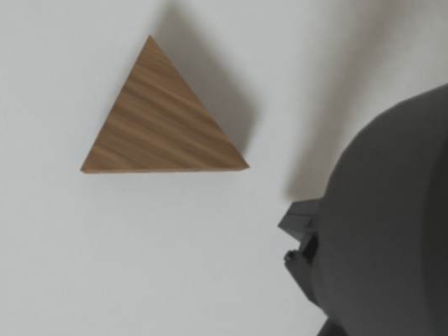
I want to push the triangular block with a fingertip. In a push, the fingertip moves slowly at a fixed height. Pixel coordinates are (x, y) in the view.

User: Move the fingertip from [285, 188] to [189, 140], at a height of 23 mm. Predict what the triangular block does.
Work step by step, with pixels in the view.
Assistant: In the view, it goes mostly left.
The center of mass is at [158, 127].
The push's line passes through the center of mass.
Pushing left, through the center of mass, slides it with almost no turn.
Answer: It slides along with almost no turn.
